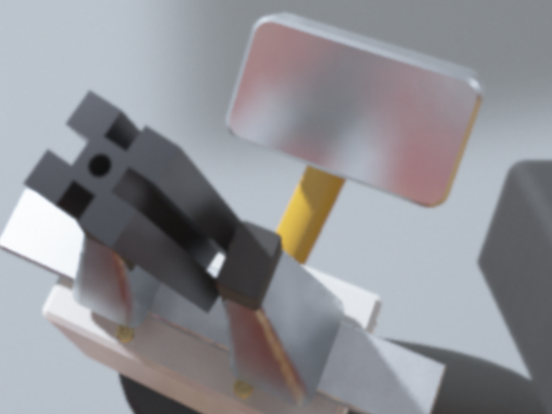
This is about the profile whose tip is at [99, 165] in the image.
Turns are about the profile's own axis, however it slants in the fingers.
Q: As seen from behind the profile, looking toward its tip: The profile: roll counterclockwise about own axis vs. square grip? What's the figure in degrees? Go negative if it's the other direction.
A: +12
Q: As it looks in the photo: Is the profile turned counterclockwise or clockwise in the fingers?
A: Clockwise
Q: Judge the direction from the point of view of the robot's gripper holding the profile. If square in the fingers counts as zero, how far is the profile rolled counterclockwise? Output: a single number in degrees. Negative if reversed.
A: +12
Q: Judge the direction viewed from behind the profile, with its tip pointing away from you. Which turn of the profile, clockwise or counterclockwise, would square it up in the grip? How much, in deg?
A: Clockwise, 12°
